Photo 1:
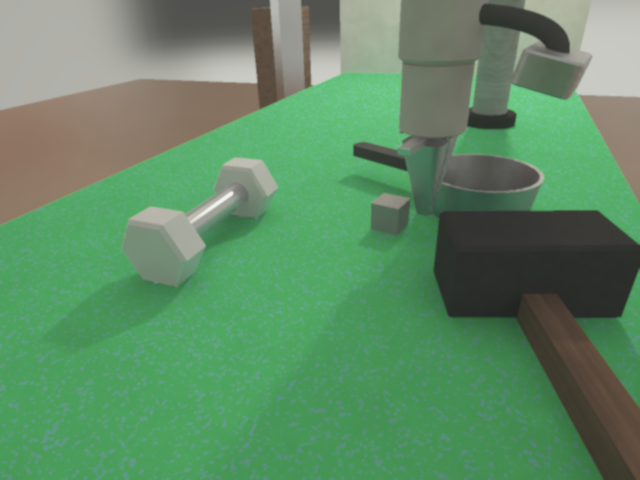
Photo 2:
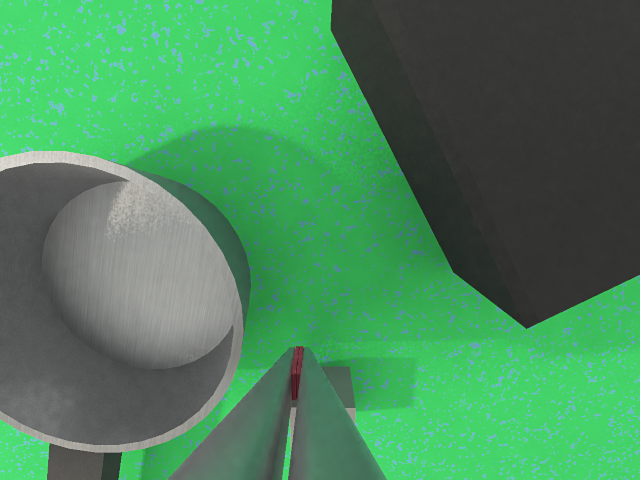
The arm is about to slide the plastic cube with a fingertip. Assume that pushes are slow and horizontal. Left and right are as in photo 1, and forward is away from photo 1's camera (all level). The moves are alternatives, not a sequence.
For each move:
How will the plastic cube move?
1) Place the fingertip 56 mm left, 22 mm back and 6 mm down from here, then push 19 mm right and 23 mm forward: It slides along with almost no turn.
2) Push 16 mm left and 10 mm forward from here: It slides, and turns counterclockwise by about 15° (seen from above).
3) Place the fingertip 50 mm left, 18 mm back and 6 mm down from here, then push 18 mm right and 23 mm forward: It slides along with almost no turn.
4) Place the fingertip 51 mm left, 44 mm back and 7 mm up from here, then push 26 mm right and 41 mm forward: It slides, and turns counterclockwise by about 20° (seen from above).
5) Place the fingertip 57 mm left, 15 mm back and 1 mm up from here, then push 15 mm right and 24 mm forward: It slides, and turns clockwise by about 20° (seen from above).
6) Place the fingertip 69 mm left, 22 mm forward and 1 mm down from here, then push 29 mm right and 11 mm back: It slides along with almost no turn.
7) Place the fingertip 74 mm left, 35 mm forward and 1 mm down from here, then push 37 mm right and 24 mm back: It slides along with almost no turn.
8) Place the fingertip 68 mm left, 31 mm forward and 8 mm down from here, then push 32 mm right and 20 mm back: It slides along with almost no turn.
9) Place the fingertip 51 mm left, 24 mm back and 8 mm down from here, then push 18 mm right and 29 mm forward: It slides along with almost no turn.
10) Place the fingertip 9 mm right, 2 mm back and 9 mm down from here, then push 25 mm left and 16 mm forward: It slides, and turns counterclockwise by about 20° (seen from above).
